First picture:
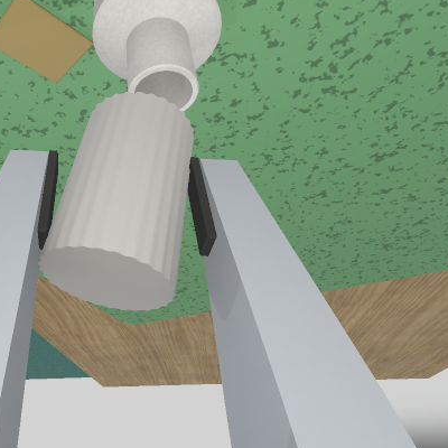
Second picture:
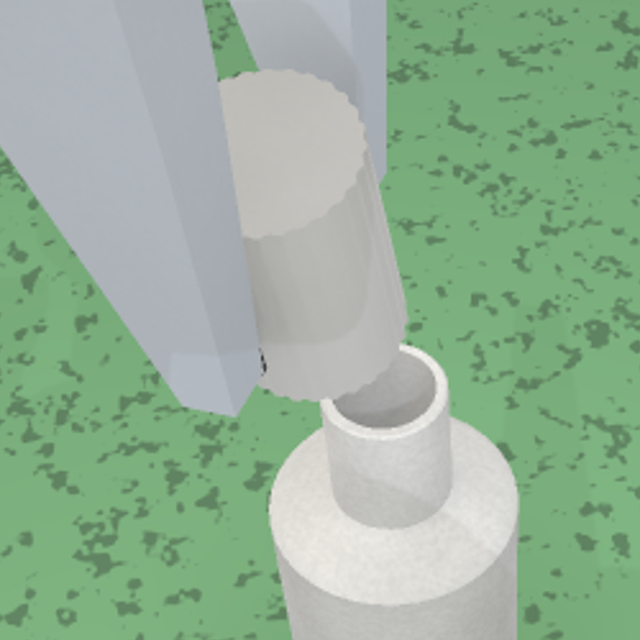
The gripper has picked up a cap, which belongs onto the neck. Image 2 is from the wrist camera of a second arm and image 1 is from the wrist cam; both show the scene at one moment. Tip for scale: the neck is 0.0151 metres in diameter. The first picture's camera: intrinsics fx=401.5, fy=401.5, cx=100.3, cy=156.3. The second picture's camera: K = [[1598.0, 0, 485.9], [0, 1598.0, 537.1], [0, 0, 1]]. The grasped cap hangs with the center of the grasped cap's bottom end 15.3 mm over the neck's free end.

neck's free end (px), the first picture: [163, 93]
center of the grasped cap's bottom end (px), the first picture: [140, 132]
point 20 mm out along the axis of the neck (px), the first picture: [172, 167]
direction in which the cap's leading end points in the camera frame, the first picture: [0.23, -0.75, 0.63]
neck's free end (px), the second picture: [383, 388]
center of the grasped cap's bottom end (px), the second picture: [319, 324]
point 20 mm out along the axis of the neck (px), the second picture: [372, 262]
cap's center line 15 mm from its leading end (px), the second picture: [292, 241]
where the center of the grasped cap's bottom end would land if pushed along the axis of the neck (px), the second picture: [331, 417]
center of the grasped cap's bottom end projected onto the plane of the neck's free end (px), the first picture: [136, 78]
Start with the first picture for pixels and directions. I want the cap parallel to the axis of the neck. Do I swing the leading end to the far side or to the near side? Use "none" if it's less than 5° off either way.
none
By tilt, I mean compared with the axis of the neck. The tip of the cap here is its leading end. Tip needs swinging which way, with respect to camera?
Toward the camera.
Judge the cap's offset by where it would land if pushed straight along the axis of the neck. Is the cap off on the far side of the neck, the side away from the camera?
No
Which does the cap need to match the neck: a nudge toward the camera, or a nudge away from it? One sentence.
It needs a nudge away from the camera.
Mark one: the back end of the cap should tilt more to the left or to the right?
right
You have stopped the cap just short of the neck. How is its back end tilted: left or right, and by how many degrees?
Left, 12°
